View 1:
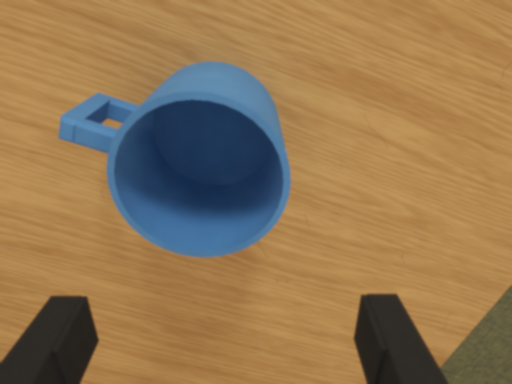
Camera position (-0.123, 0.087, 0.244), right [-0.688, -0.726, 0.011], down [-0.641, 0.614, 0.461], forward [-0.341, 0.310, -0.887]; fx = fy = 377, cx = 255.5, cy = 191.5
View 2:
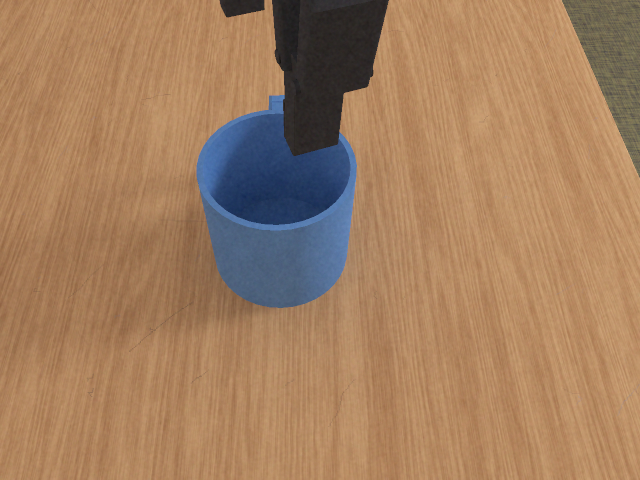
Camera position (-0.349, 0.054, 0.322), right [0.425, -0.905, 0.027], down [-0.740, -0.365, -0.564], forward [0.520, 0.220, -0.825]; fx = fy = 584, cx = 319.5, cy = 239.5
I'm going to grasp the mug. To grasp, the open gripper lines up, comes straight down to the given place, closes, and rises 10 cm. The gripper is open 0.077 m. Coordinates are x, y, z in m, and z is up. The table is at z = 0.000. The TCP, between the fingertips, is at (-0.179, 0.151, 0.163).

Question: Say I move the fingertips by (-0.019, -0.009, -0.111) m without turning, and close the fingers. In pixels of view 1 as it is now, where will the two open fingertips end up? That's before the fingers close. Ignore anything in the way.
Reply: (204, 178) and (341, 177)

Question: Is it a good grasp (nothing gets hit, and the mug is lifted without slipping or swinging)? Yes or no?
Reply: Yes
